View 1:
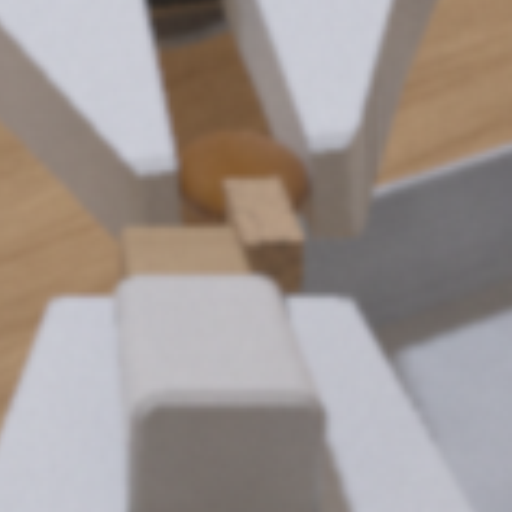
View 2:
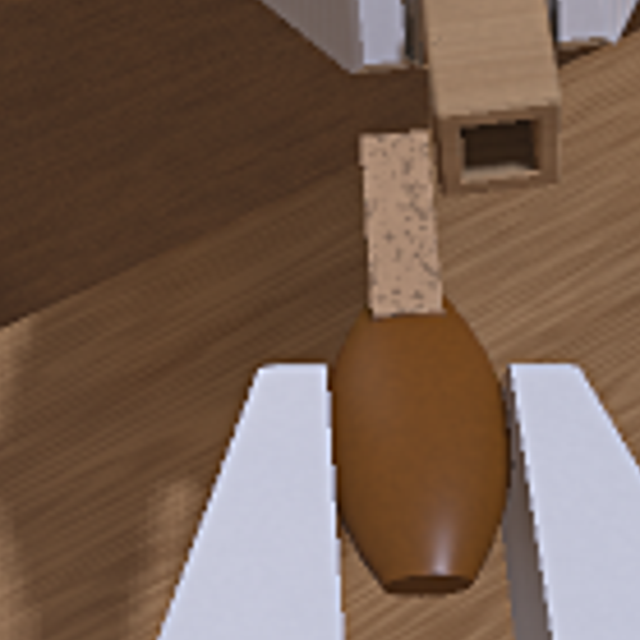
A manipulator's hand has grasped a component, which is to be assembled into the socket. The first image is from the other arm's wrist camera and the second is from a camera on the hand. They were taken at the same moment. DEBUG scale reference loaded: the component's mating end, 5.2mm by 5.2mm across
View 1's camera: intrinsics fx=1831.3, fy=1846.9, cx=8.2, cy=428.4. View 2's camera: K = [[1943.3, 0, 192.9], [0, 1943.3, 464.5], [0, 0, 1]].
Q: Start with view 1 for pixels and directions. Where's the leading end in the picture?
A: (273, 268)

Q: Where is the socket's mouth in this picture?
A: (176, 282)

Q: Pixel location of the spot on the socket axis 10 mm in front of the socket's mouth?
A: (166, 245)

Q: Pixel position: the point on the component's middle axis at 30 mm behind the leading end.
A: (238, 170)

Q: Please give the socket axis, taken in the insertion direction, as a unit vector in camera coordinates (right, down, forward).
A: [0.00, 0.41, -0.91]

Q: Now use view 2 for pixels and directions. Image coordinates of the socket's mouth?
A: (499, 151)

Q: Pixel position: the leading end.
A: (394, 155)

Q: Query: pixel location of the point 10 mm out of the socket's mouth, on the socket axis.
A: (513, 246)

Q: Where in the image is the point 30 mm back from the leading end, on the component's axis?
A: (418, 465)

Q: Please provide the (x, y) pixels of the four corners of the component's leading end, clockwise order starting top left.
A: (360, 134), (426, 129), (427, 175), (363, 180)

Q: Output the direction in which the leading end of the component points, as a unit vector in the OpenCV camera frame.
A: [0.00, -0.82, 0.57]

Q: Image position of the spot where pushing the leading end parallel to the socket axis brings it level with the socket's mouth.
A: (394, 153)

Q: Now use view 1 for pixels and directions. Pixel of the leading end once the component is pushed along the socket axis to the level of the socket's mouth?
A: (273, 269)
